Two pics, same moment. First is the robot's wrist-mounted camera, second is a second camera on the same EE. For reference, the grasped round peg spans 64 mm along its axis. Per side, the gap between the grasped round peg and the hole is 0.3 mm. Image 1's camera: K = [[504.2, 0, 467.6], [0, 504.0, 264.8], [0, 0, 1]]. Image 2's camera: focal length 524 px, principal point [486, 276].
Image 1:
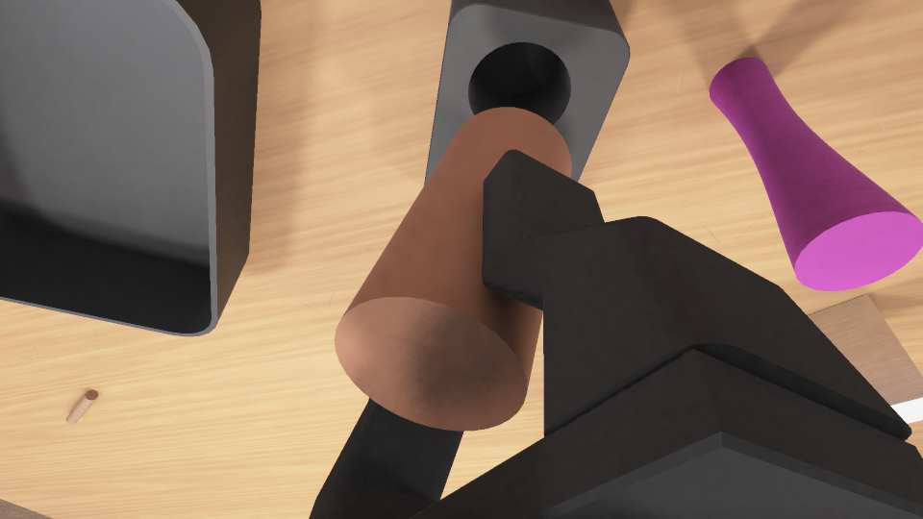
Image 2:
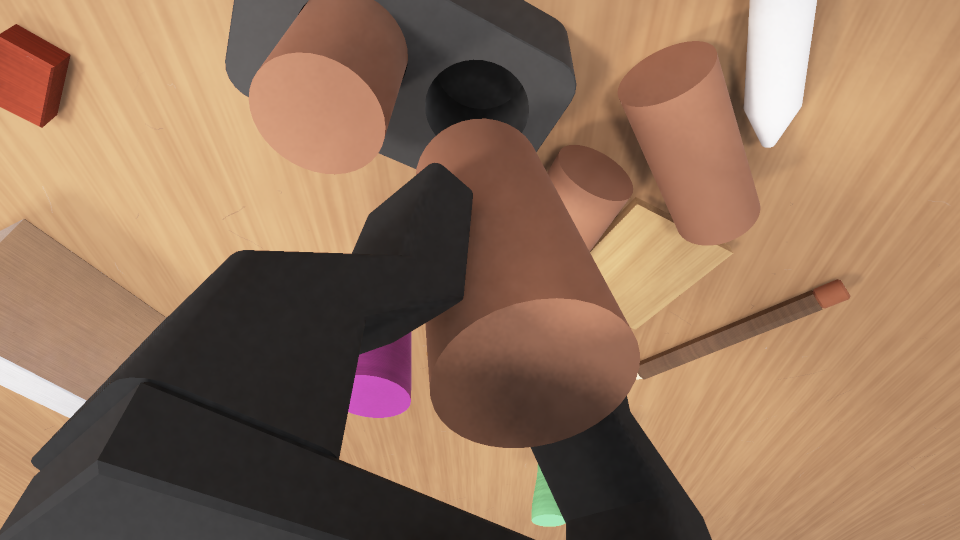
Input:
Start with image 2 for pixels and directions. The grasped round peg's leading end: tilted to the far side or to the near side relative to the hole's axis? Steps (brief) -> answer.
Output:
Leading end at [478, 180]
50 mm back along its center line: [518, 318]
If it were straight, that would be at [466, 356]
The difference has a component of 34.8 px to the near side
At about 3.64 px/mm, that's 34.8 / 3.64 = 9.6 mm
Its rear end leans asin(9.6 / 50) = 11° that way, so its leading end points to the far side
Answer: far side

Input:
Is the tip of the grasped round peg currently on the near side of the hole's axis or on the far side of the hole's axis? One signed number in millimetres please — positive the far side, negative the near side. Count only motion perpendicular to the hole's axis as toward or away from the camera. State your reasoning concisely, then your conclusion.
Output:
Image 2: leading end at [478, 180], hole at [476, 111]
Image 1: leading end at [509, 166], hole at [519, 93]
Let g be the gap along the axis, d the offset away from image 2's camera, and s the offset to the right in image 2
s ≈ 1.9 mm
In image 2 it looks 15.6 mm out along the axis: 0.49 g + 0.87 d - 0.01 s = 15.6
In image 1 it looks -3.7 mm across the axis (right is positive): 1.0 d - 0.07 s = -3.7
Solving: g = 38.2 mm, d = -3.6 mm
Answer: -3.6

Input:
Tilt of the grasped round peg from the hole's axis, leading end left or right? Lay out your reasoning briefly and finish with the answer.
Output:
Leading end at [478, 180]
50 mm back along its center line: [518, 318]
If it were straight, that would be at [466, 356]
The difference has a component of 46.8 px right
At about 6.03 px/mm, that's 46.8 / 6.03 = 7.8 mm
Its rear end leans asin(7.8 / 50) = 9° that way, so its leading end points left
Answer: left

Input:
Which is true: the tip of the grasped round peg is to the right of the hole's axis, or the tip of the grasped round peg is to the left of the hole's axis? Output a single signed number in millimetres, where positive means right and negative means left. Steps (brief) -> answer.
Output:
Leading end at [478, 180], hole at [476, 111]
Gap along the axis ≈ 38.1 mm
Pushed straight in, it lands at [484, 100]
Its miss has a component of 6.7 px right
Scale that way ≈ 3.47 px/mm
Offset = 6.7 / 3.47 = 1.9 mm
Answer: 1.9

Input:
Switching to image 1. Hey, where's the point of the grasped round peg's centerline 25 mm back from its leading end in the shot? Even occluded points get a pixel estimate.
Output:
[486, 224]

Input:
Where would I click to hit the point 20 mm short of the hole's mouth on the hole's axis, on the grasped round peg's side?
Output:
[522, 130]

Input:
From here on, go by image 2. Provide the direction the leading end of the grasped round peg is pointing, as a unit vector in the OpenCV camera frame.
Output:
[-0.14, -0.59, 0.80]

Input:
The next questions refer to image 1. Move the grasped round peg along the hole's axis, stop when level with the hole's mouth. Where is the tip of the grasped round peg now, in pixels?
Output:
[506, 89]

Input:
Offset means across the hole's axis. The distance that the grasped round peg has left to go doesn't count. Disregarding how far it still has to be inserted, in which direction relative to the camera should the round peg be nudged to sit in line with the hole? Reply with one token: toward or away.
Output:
away

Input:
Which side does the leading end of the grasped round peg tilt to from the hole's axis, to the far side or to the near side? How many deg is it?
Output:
8 degrees to the far side

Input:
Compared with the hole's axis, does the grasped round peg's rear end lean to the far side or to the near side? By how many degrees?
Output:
8 degrees to the near side
